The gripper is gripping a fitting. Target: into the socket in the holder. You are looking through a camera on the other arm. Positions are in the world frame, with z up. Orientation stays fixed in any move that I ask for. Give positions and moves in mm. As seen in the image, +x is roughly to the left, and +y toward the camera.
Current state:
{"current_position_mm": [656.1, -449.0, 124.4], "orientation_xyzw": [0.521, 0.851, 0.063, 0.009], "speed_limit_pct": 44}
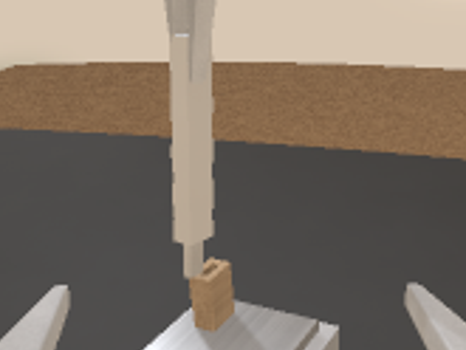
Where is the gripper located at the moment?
[656.1, -449.0, 124.4]
